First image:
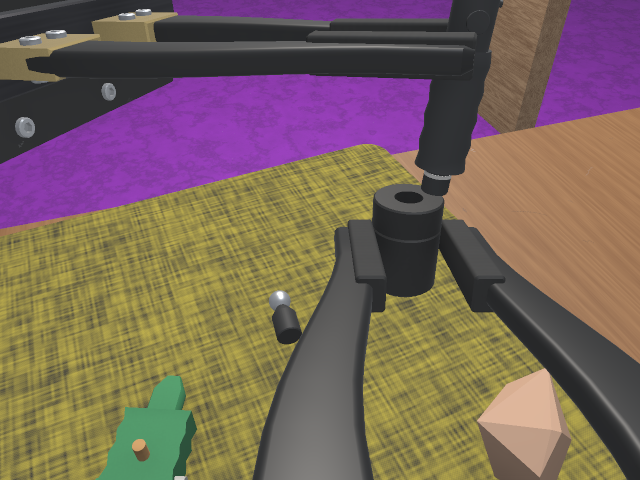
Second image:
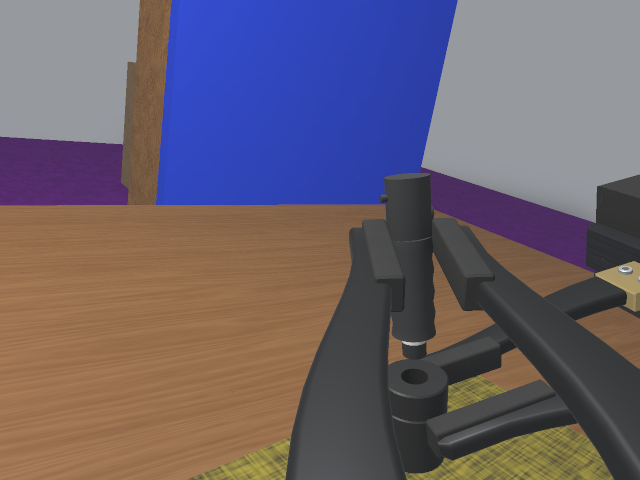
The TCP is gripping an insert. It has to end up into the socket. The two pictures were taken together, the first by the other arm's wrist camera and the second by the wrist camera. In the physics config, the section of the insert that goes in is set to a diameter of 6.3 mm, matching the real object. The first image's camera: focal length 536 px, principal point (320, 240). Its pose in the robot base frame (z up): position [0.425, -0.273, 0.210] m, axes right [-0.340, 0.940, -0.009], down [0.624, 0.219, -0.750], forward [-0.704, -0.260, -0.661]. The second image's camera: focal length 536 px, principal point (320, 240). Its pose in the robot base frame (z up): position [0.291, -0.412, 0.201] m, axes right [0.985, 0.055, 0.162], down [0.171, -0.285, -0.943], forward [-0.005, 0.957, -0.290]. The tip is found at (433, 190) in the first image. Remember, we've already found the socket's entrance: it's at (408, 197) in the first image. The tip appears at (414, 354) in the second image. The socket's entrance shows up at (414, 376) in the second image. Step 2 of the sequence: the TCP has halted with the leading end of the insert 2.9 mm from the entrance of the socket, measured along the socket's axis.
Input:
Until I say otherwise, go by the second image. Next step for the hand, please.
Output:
Tilt the insert's tail end 3° right and 5° to the near side, pivoting on its tip. Move the insert 6 mm to the near side. Then push it straight in.
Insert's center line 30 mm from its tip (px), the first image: (463, 59)
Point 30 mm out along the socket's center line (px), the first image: (420, 70)
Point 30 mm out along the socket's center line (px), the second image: (417, 268)
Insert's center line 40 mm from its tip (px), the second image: (408, 205)
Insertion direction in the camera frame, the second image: [0.04, 0.94, 0.34]
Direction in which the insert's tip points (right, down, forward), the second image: [0.08, 0.96, 0.25]
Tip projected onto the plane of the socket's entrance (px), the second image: (414, 363)
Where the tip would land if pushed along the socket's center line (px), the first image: (432, 201)
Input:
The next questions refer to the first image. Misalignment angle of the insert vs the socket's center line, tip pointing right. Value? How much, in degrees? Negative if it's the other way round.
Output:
-6
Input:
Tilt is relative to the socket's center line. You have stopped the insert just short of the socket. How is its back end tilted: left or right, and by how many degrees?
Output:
Right, 6°
